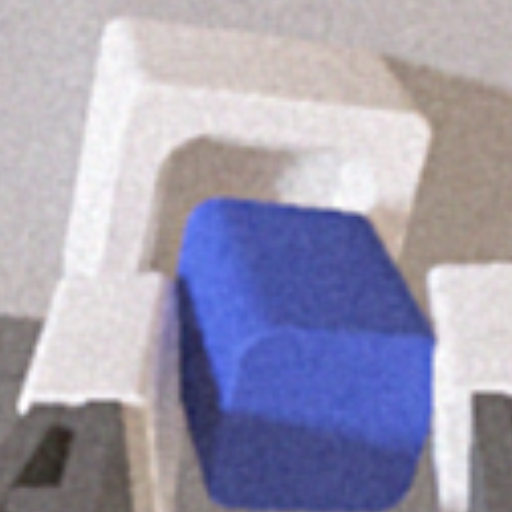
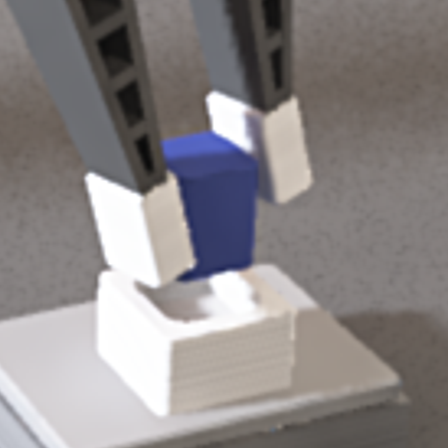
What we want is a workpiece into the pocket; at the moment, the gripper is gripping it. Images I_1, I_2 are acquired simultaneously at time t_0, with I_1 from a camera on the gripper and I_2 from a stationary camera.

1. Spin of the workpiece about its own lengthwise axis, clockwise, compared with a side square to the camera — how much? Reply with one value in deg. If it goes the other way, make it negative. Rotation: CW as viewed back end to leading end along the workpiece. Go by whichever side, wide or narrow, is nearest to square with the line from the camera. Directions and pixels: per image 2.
-29.0
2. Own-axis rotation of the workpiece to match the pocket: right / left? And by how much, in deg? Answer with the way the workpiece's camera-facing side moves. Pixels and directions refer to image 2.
0.0°
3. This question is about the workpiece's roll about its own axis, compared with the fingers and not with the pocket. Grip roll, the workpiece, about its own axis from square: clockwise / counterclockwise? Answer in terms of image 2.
clockwise
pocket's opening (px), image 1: [254, 242]
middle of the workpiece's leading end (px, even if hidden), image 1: [268, 286]
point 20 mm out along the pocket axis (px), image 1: [296, 343]
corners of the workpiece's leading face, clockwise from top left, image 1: [196, 196], [375, 213], [334, 368], [163, 356]
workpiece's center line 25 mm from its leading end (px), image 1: [327, 429]
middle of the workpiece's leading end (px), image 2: [197, 257]
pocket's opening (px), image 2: [196, 291]
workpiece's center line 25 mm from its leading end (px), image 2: [202, 154]
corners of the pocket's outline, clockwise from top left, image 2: [134, 279], [215, 262], [260, 303], [176, 321]
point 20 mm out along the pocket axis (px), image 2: [200, 210]
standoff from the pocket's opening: 9 mm
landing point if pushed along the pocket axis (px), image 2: [196, 292]
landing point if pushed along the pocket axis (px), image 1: [251, 244]
